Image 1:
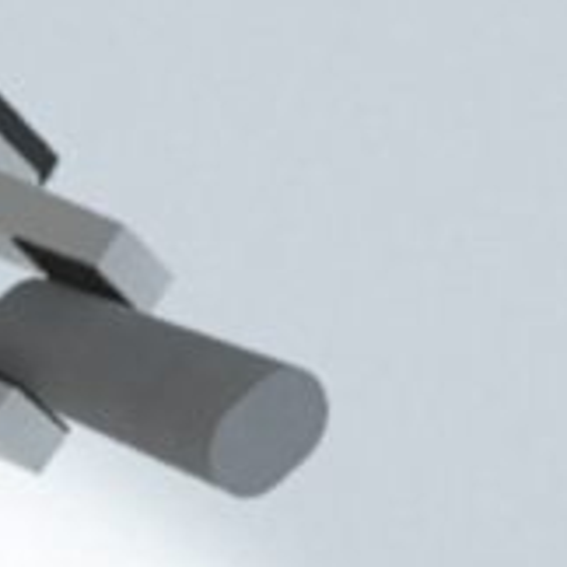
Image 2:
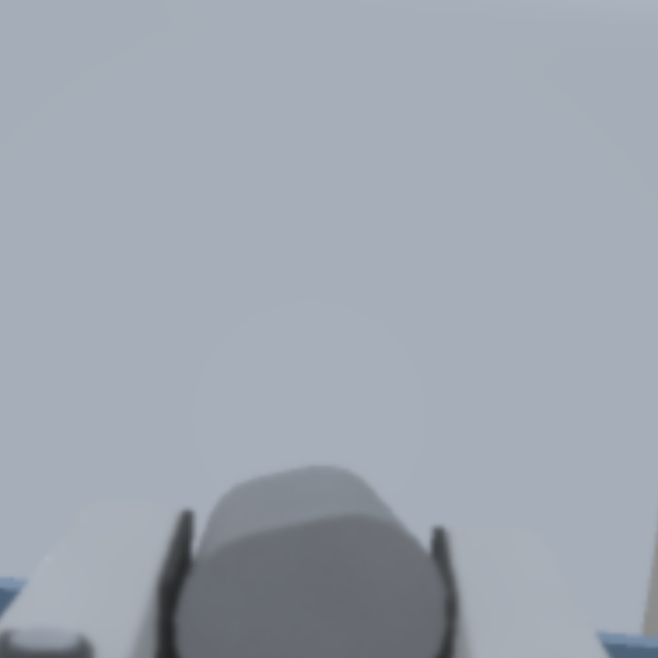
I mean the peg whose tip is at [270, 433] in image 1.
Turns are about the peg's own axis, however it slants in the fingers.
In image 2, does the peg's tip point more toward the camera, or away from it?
Away
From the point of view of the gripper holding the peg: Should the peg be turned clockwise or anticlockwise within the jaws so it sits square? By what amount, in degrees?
Clockwise, 16°
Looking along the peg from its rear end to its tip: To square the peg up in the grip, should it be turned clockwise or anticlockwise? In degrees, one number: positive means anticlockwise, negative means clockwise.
-16
